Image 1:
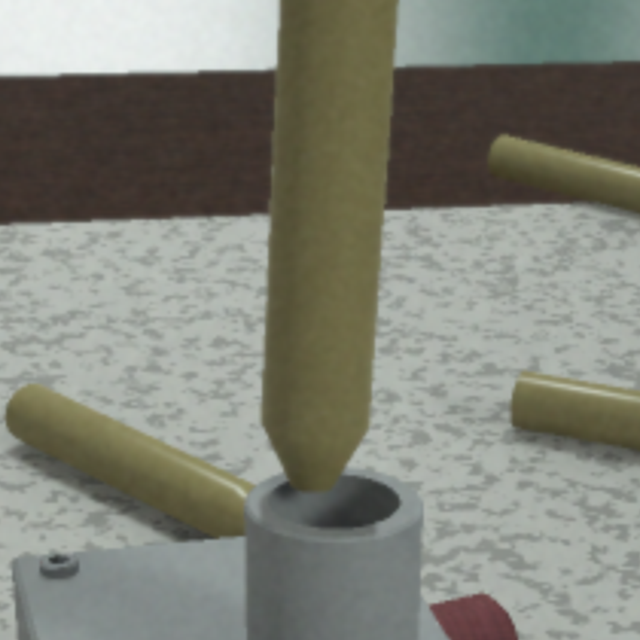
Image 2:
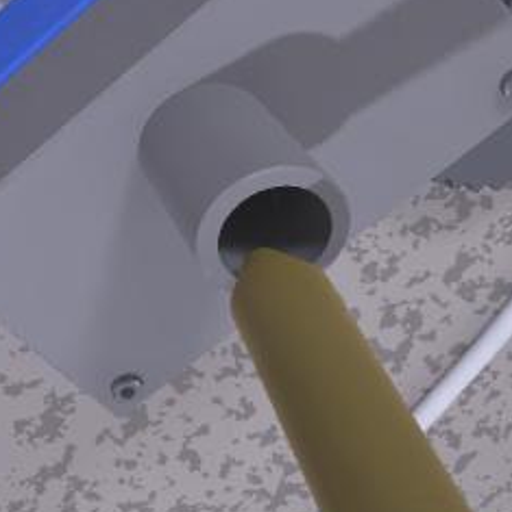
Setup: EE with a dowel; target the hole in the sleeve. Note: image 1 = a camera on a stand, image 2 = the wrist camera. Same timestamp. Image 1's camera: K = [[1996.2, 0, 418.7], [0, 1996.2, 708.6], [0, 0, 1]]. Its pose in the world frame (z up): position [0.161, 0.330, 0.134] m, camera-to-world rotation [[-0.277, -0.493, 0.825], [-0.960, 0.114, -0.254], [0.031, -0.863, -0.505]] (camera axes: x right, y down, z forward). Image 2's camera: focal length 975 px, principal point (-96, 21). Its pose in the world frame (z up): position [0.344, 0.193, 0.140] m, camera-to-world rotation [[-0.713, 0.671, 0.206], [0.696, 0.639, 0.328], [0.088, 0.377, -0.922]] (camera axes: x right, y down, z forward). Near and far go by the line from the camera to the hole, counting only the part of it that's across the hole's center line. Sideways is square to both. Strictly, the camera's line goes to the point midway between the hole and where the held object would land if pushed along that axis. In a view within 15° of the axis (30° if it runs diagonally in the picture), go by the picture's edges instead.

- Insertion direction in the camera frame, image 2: [-0.09, -0.38, 0.92]
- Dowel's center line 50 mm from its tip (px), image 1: (338, 7)
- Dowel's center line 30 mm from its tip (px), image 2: (363, 455)
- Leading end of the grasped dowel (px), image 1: (311, 485)
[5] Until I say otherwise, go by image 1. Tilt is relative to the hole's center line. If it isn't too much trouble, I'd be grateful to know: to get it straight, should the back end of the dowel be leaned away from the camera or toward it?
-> Toward
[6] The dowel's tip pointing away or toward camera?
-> toward
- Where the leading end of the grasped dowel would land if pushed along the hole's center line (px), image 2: (260, 261)
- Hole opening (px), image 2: (274, 236)
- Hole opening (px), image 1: (334, 500)
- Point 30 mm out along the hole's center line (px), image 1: (337, 229)
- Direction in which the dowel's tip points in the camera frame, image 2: [0.02, -0.38, 0.92]
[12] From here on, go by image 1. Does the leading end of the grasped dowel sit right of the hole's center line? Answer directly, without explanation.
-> No
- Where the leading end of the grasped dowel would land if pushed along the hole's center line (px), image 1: (311, 489)
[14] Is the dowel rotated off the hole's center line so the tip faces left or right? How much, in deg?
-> Left, 3 degrees
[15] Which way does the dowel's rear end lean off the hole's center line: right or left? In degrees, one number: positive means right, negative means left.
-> 3
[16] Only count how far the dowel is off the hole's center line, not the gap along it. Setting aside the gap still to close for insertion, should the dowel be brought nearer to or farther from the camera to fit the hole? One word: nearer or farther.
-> nearer
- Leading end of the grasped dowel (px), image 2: (261, 263)
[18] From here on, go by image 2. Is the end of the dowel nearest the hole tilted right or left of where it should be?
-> right
